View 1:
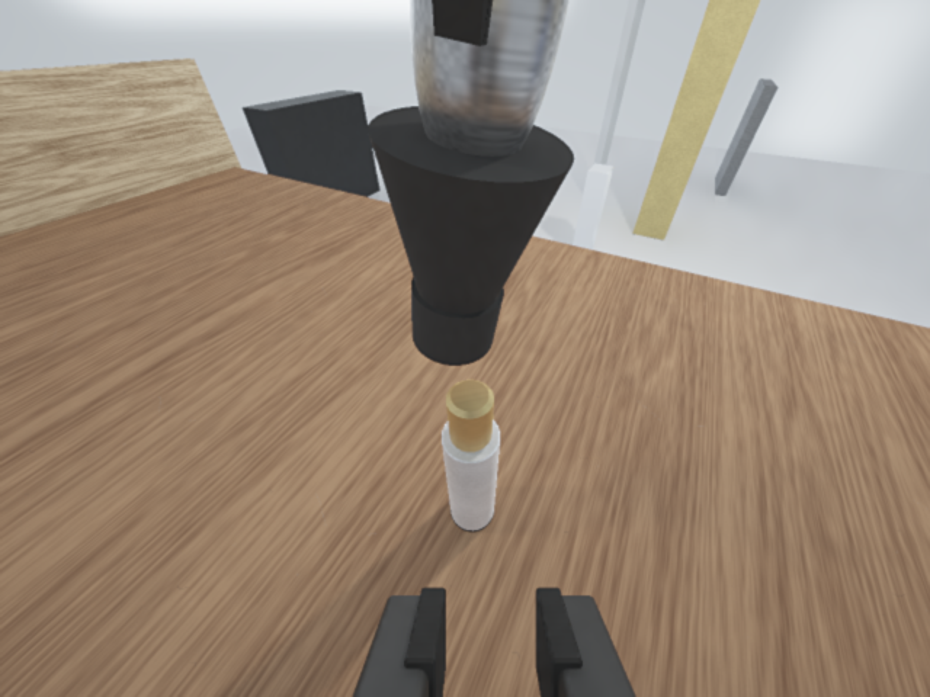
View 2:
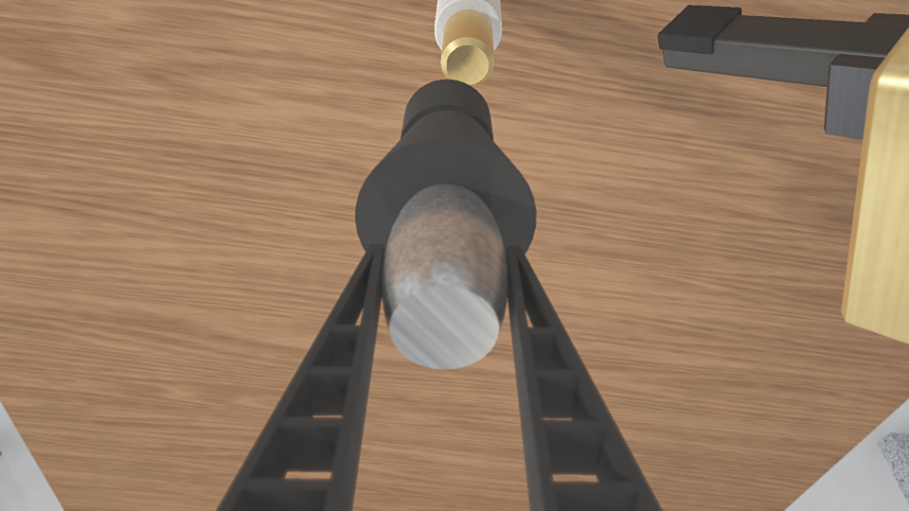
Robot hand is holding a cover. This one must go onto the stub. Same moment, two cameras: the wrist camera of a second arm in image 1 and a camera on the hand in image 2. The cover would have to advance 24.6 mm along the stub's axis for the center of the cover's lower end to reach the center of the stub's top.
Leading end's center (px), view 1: (453, 334)
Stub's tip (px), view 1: (469, 395)
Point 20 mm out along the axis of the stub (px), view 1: (469, 360)
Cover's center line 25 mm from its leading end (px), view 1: (459, 280)
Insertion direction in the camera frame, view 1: [-0.01, 0.73, 0.68]
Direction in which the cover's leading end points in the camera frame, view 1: [-0.13, 0.68, 0.72]
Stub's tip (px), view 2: (467, 65)
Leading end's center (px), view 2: (447, 121)
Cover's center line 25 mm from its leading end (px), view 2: (446, 153)
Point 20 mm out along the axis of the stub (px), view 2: (466, 92)
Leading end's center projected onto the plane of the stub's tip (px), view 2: (449, 86)
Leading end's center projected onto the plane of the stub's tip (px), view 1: (455, 378)
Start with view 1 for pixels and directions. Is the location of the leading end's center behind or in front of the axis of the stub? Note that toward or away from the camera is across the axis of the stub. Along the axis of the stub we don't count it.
Behind
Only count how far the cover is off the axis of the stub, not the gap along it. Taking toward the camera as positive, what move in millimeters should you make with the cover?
9.2 mm
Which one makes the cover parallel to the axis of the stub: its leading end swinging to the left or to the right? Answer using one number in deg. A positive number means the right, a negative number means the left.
7
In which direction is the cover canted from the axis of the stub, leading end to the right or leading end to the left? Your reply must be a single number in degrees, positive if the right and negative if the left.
-7
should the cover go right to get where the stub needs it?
yes
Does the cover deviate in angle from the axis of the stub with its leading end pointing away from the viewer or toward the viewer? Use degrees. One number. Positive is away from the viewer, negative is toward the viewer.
5
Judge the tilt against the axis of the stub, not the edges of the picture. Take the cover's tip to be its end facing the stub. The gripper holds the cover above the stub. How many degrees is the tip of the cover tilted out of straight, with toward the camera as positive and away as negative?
-5°
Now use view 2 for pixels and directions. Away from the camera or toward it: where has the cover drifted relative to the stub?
Away from it
